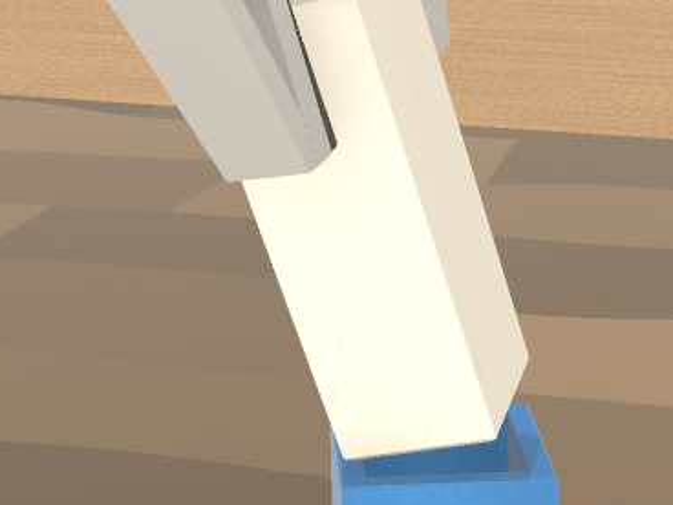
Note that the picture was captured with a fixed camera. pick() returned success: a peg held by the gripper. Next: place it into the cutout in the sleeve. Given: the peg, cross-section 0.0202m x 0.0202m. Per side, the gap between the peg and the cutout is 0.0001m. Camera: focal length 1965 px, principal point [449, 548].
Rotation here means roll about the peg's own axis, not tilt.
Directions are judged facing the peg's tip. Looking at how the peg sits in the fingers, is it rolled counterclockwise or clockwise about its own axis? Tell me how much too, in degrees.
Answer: 12 degrees clockwise
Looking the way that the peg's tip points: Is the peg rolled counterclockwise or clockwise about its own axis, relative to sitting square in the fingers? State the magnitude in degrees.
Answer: 12 degrees counterclockwise
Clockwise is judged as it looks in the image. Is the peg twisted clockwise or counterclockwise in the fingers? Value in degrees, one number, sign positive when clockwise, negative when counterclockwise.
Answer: -12
